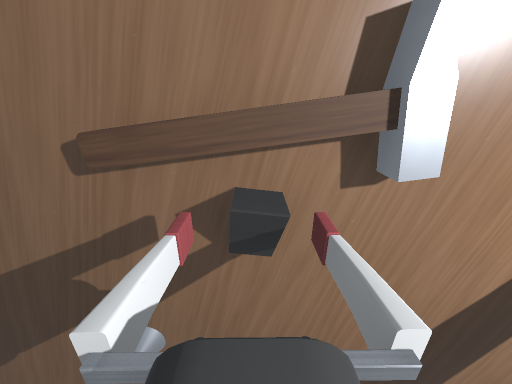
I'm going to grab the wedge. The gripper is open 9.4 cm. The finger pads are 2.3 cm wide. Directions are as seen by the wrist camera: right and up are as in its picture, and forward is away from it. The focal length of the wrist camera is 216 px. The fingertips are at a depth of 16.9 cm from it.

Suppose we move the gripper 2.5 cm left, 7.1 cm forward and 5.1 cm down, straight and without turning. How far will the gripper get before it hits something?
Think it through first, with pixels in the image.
Path of the gripper's tip: (252, 226) to (231, 262)
Height above the table: 3.3 cm to -1.4 cm
After 6.5 cm, a finger hits the table at (291, 244).
Answer: About 6.5 cm

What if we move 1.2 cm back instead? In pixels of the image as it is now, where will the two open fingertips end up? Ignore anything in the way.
(187, 229) and (316, 229)

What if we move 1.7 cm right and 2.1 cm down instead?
(214, 254) and (333, 253)
